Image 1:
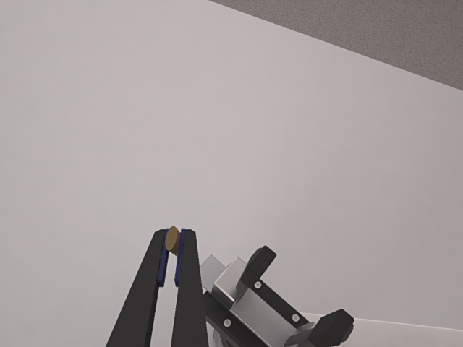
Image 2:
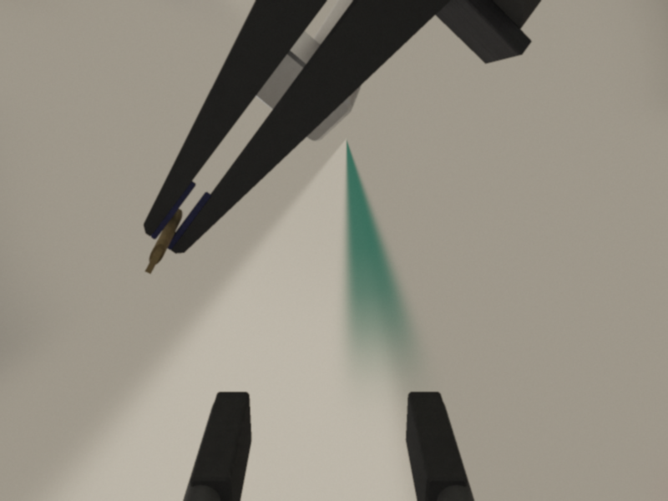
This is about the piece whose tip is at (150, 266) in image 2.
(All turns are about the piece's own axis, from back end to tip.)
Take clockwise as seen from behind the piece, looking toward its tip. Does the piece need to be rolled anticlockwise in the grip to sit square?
Yes

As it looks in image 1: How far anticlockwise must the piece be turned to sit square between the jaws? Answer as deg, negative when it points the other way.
+9

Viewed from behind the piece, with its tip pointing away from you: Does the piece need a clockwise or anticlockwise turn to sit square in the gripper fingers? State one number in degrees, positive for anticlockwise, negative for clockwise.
+9
